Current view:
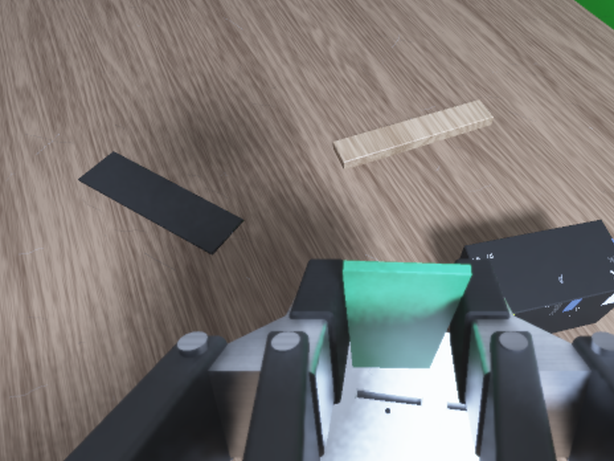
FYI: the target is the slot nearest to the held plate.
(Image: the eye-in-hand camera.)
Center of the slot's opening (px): (389, 397)
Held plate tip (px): (391, 364)
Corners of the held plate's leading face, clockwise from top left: (353, 360), (429, 362), (429, 369), (352, 367)
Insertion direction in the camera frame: [-0.06, 0.55, 0.83]
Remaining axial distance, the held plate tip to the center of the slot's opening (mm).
Hard to tell from nearly end-on: roughly 22 to 40 mm. A look from the side would settle it.
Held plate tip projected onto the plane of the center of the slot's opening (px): (387, 390)
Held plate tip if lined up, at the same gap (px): (394, 372)
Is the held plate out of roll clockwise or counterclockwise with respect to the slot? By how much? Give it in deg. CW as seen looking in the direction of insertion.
Counterclockwise, 6°
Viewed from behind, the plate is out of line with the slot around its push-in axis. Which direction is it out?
Counterclockwise
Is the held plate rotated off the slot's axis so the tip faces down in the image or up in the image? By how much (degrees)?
Up, 1°
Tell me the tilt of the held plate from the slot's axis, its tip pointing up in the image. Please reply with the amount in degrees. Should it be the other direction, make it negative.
1
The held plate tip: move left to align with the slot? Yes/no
No
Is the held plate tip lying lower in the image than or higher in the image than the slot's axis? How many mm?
Higher, 2.3 mm
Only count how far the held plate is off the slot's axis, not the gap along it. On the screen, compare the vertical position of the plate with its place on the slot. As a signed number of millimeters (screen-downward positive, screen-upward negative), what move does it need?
+2.3 mm
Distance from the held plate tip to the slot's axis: 2.5 mm
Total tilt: 1°
